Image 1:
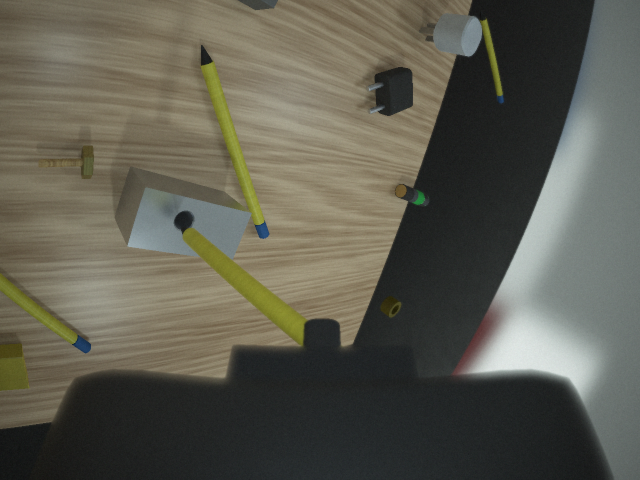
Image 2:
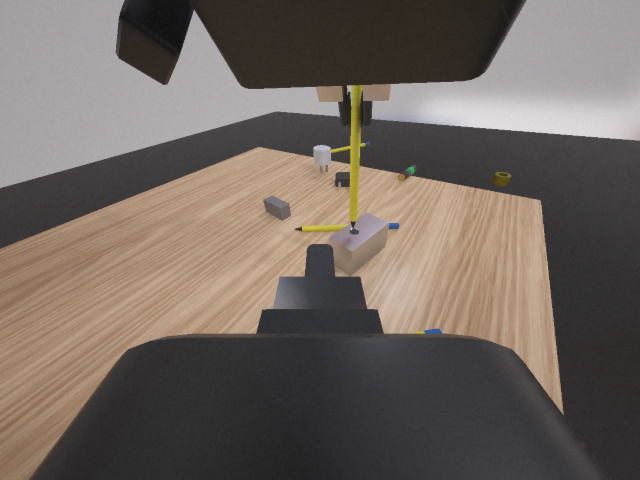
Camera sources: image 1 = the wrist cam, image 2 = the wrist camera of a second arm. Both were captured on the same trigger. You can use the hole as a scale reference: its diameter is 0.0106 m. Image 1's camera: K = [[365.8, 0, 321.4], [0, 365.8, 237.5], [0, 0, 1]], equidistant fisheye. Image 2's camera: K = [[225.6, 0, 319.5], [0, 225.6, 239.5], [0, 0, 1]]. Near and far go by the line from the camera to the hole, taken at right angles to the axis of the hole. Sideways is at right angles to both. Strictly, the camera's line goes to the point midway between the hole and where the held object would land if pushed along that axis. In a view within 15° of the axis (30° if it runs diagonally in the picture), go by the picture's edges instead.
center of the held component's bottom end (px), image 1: (180, 227)
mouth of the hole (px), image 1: (184, 221)
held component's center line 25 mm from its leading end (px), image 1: (202, 247)
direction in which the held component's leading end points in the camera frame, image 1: [-0.69, -0.39, 0.61]
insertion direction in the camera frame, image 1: [-0.63, -0.44, 0.64]
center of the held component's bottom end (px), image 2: (352, 228)
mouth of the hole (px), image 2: (354, 231)
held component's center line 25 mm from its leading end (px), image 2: (353, 207)
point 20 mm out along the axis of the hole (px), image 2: (355, 216)
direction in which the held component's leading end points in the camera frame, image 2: [0.06, 0.82, 0.57]
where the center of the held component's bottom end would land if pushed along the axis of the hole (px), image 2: (352, 233)
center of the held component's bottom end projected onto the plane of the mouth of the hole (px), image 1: (176, 222)
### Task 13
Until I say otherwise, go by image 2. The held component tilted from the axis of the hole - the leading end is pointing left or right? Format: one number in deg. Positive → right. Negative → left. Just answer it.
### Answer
1
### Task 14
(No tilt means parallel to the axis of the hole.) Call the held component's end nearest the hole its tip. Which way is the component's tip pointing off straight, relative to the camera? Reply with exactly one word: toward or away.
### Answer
toward
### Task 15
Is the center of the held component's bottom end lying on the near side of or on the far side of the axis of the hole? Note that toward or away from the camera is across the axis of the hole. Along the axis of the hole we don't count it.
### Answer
near side
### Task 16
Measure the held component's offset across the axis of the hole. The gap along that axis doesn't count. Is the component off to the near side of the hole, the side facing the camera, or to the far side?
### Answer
near
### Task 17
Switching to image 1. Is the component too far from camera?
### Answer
No
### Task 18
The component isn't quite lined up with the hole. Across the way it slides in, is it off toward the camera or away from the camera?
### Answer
toward
